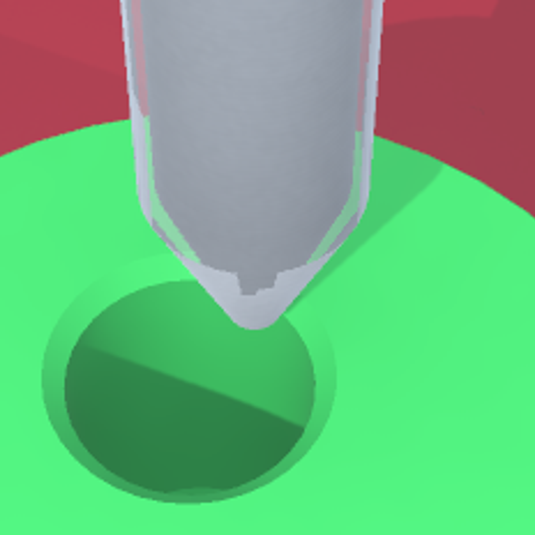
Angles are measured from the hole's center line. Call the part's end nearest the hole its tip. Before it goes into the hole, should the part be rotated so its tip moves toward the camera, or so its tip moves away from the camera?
It should be rotated so its tip moves away from the camera.
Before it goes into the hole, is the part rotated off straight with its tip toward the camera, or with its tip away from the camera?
It's rotated with its tip toward the camera.
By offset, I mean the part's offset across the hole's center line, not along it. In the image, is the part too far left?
No
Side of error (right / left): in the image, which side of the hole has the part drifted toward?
Right
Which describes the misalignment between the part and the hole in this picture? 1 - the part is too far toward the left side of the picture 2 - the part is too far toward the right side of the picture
2
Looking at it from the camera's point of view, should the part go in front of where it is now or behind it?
front
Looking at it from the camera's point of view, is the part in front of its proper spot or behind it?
behind
